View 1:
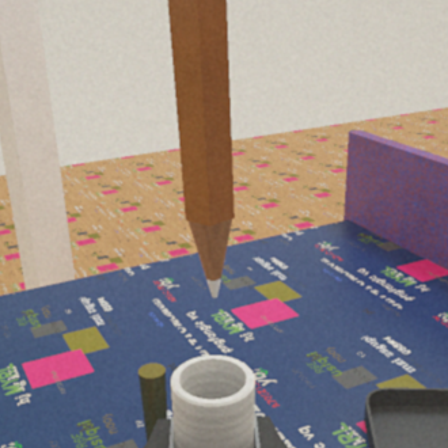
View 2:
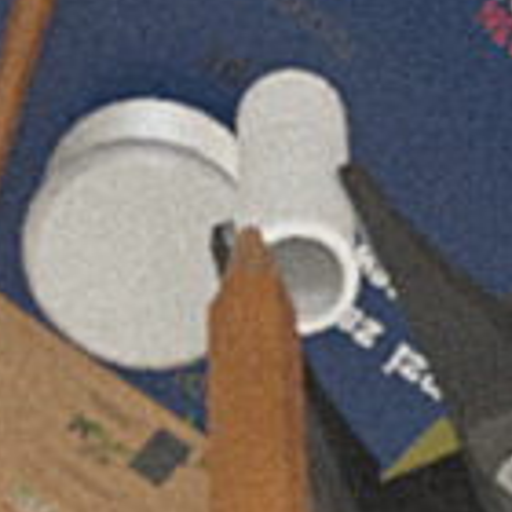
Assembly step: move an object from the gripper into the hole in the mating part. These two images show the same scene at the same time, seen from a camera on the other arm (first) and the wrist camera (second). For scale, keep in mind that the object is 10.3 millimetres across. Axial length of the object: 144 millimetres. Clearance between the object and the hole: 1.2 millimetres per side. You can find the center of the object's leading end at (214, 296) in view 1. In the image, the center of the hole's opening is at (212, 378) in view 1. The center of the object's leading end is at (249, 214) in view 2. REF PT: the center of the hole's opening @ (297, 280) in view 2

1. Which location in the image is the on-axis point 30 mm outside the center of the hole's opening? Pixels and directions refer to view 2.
(301, 406)
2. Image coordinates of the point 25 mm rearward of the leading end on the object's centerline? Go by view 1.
(208, 182)
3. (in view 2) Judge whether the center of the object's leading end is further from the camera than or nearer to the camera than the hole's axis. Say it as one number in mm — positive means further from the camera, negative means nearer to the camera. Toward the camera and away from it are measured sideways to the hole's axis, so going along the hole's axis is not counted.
-14
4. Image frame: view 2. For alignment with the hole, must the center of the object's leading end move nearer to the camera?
No
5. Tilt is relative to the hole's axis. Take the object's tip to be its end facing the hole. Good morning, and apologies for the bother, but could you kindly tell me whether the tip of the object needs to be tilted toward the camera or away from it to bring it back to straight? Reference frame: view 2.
Away
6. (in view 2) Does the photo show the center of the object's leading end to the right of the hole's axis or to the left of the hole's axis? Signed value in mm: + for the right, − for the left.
-6
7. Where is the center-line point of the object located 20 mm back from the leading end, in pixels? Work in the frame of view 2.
(252, 313)
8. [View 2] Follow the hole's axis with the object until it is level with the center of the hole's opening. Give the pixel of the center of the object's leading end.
(249, 180)
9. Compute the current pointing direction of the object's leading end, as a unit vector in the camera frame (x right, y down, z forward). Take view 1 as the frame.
[0.05, 0.82, 0.57]
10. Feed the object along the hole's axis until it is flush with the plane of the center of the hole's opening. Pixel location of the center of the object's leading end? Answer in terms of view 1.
(215, 334)
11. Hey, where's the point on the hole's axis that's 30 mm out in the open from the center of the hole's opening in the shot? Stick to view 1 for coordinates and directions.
(209, 231)
